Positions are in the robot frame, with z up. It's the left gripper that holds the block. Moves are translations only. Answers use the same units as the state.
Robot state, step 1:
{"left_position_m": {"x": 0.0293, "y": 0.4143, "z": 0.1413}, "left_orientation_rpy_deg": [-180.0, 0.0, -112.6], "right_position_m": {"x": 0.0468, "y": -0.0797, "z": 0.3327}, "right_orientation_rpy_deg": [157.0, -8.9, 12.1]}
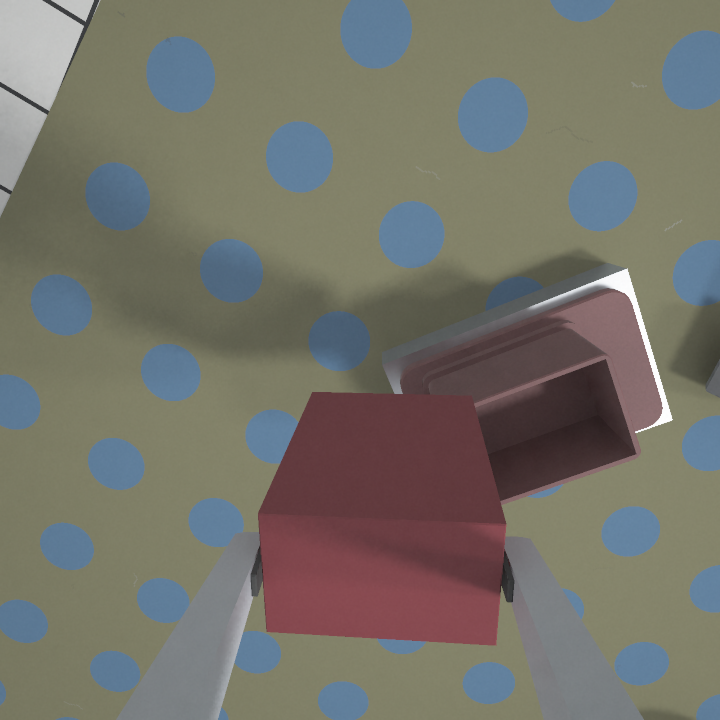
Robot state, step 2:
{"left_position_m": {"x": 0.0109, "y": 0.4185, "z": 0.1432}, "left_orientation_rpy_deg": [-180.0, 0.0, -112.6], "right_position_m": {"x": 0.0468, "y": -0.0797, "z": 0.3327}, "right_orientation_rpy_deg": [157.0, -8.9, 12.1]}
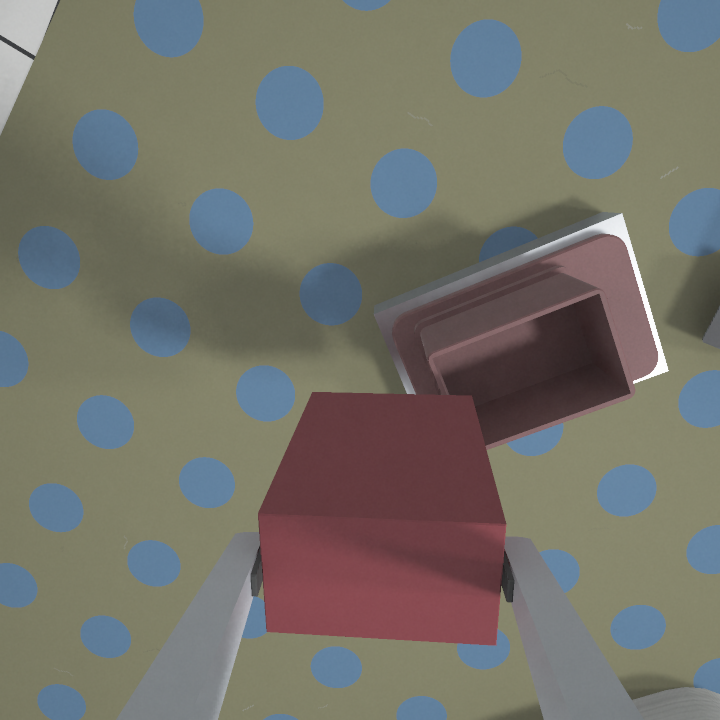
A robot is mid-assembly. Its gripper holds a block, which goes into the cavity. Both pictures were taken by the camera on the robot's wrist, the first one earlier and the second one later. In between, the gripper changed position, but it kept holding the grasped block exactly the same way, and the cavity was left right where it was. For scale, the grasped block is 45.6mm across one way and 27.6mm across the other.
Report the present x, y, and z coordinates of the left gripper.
{"x": 0.0109, "y": 0.4185, "z": 0.1432}
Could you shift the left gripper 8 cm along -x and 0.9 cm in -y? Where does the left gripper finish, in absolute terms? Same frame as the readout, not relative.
{"x": -0.0691, "y": 0.4095, "z": 0.1432}
